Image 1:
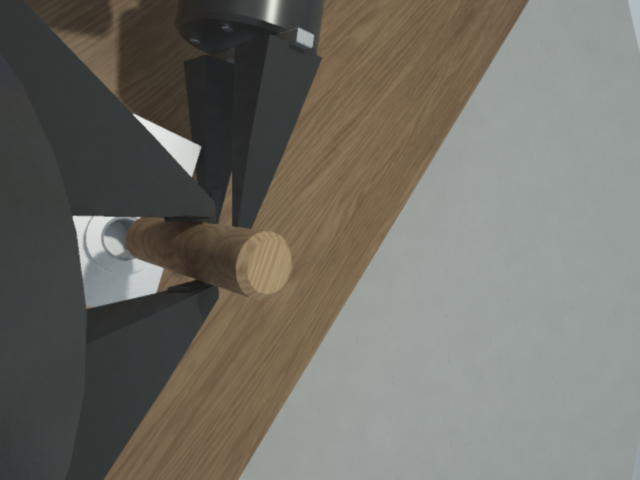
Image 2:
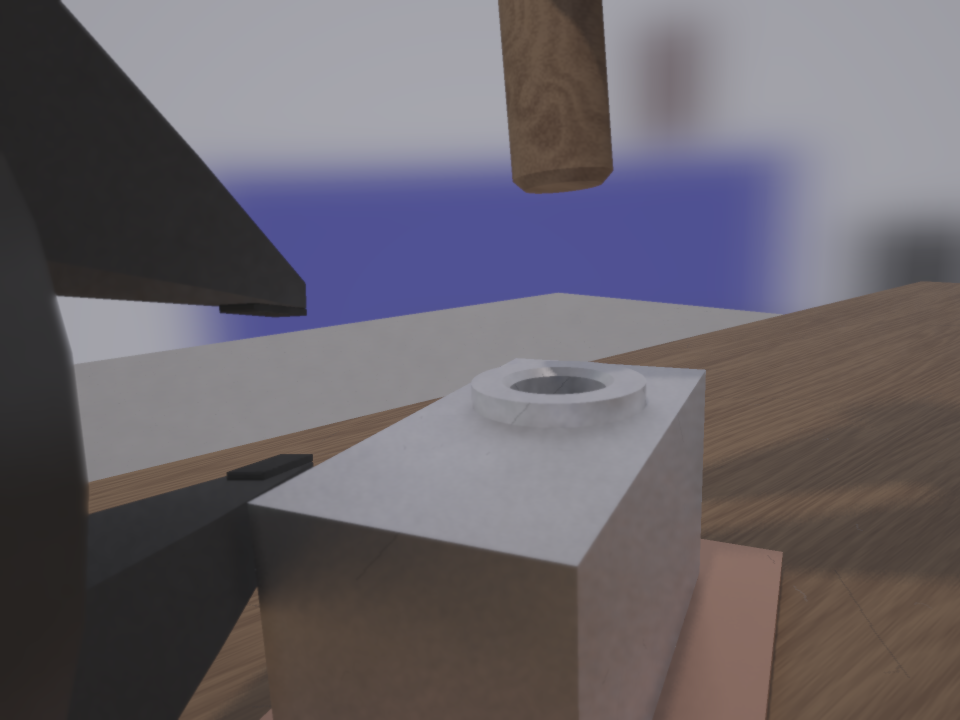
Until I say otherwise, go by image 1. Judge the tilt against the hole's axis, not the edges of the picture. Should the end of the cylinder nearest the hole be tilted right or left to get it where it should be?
right
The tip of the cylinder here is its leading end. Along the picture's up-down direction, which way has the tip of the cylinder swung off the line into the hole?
Upward
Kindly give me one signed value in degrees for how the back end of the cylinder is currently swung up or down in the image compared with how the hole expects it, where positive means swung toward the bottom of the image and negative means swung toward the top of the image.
+6°
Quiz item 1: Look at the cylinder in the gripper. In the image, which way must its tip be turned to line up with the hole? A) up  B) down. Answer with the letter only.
B
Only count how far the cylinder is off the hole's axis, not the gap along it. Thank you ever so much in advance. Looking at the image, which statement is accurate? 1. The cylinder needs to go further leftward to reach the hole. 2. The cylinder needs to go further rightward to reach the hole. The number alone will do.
2
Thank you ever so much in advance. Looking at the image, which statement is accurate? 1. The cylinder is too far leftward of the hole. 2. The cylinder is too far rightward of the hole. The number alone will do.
1
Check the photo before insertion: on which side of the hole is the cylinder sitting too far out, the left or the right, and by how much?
The left, 1.6 mm
